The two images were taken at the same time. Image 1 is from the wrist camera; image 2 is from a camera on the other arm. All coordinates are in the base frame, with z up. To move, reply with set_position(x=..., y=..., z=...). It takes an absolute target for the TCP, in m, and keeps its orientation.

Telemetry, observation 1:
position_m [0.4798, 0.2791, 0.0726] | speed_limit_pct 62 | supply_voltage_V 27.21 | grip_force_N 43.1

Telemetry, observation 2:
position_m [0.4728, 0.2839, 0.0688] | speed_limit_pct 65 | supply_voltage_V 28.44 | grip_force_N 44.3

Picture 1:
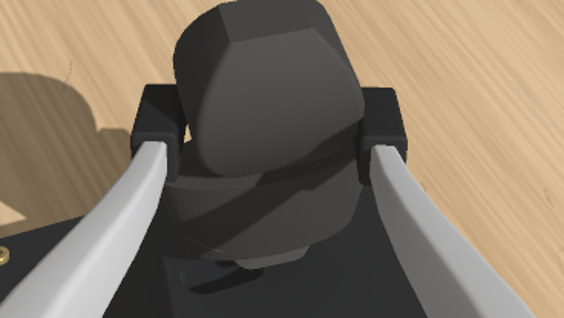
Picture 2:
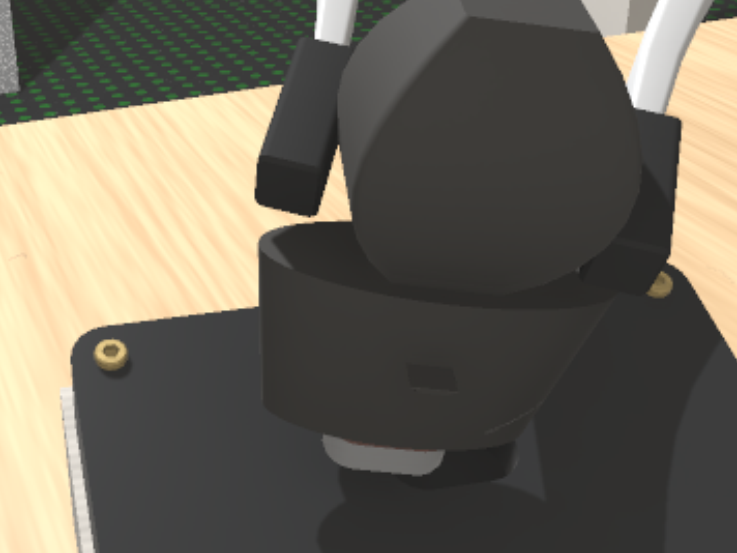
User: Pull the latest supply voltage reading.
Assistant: 28.44 V
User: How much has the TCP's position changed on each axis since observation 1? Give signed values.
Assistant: [-0.0070, 0.0048, -0.0038]
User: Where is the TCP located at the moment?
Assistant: [0.4728, 0.2839, 0.0688]
